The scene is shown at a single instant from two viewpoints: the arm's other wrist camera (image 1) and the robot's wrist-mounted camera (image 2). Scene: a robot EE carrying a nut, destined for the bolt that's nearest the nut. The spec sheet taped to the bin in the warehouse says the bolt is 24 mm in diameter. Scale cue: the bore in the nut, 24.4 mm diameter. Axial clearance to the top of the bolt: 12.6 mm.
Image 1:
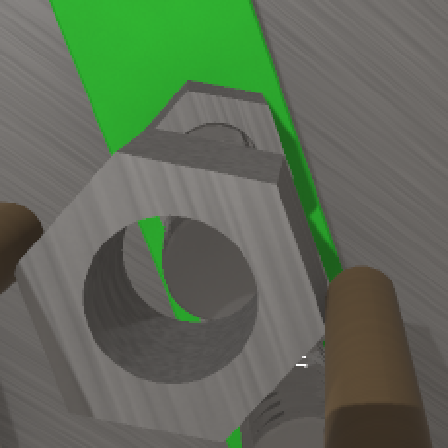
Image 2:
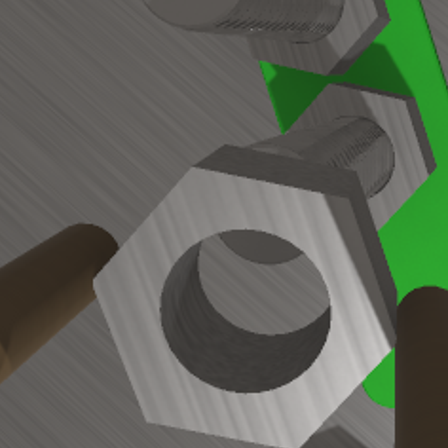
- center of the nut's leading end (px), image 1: [195, 252]
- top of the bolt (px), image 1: [226, 265]
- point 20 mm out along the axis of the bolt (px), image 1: [231, 314]
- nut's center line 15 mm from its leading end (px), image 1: [178, 286]
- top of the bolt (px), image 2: [265, 205]
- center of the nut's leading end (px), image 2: [270, 266]
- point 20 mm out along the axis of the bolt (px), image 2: [221, 228]
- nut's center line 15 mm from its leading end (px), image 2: [253, 298]
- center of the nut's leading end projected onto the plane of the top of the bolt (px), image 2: [293, 248]
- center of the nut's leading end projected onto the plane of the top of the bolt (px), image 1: [195, 226]
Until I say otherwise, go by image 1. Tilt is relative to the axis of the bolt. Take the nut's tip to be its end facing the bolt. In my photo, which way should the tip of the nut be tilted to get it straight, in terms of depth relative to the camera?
Toward the camera
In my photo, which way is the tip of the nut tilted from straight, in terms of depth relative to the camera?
Away from the camera
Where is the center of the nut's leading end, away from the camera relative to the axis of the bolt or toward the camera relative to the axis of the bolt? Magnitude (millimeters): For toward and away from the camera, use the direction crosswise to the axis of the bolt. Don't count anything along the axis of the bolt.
8.1 mm toward
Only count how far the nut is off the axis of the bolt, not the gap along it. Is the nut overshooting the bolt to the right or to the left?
left
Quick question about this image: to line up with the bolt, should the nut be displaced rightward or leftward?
It should be displaced rightward.
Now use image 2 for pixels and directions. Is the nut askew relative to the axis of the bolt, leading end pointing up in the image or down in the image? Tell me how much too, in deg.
3° up
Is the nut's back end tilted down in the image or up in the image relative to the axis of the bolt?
down
